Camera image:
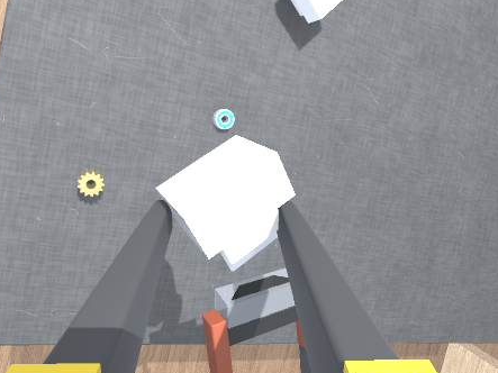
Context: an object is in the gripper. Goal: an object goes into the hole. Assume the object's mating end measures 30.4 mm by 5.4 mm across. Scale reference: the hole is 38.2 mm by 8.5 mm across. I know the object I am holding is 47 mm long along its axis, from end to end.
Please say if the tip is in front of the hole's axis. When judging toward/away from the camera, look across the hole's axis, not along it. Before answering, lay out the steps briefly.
Tip at (255, 249), hole at (261, 284)
Gap along the axis ≈ 20.3 mm
Pushed straight in, it lands at (254, 286)
Its miss has a component of 2.2 px toward the viewer
Scale that way ≈ 1.22 px/mm
Offset = 2.2 / 1.22 = 1.8 mm
=> yes
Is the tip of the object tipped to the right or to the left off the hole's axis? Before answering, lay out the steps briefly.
Tip at (255, 249)
30 mm back along its center line: (229, 202)
If it were straight, that would be at (257, 191)
The difference has a component of 26.5 px to the left
At about 2.25 px/mm, that's 26.5 / 2.25 = 11.8 mm
Its rear end leans asin(11.8 / 30) = 23° that way, so its tip points to the right
=> right
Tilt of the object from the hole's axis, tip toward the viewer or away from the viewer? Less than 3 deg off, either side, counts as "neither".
away
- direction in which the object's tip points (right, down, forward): [0.39, 0.79, 0.46]
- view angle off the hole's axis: 55 deg
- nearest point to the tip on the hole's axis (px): (262, 248)
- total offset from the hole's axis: 3.9 mm
